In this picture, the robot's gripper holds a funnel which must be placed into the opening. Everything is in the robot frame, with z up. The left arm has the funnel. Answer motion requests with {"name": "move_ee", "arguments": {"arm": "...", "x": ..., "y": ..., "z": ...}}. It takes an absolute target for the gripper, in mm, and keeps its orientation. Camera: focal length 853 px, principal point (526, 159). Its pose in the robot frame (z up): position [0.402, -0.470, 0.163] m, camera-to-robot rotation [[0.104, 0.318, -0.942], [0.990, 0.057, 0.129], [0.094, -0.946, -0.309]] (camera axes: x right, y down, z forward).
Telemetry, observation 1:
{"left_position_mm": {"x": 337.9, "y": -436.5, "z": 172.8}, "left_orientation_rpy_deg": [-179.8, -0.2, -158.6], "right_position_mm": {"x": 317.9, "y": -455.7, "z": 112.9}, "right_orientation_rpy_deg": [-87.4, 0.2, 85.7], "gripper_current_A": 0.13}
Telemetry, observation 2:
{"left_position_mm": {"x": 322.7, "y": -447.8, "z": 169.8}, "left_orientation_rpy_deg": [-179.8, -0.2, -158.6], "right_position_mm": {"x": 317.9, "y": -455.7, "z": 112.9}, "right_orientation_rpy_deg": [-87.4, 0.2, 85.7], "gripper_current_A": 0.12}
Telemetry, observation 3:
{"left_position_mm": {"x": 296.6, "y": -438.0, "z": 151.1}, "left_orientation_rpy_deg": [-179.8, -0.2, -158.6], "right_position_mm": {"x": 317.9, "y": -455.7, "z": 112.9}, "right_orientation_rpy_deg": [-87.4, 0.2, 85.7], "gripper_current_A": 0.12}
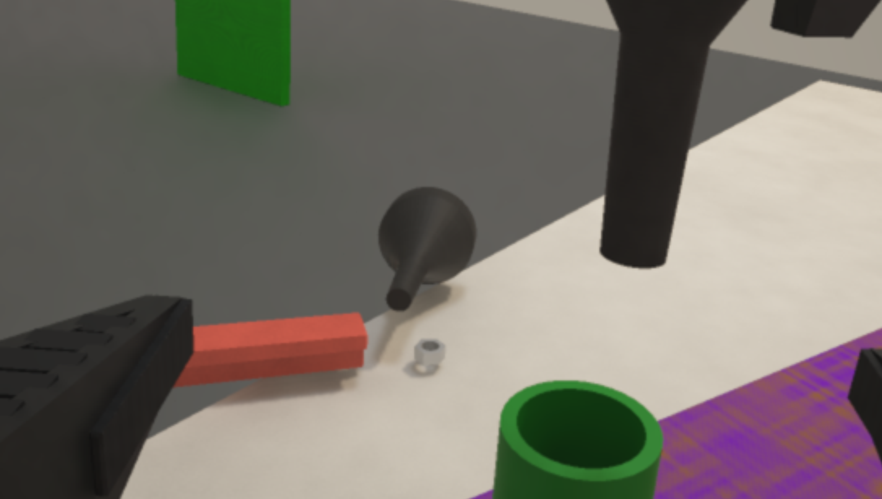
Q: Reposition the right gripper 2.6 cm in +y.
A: {"name": "move_ee", "arguments": {"arm": "right", "x": 317.9, "y": -429.7, "z": 112.9}}

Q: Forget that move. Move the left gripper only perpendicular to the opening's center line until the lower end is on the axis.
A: {"name": "move_ee", "arguments": {"arm": "left", "x": 296.6, "y": -441.9, "z": 151.1}}
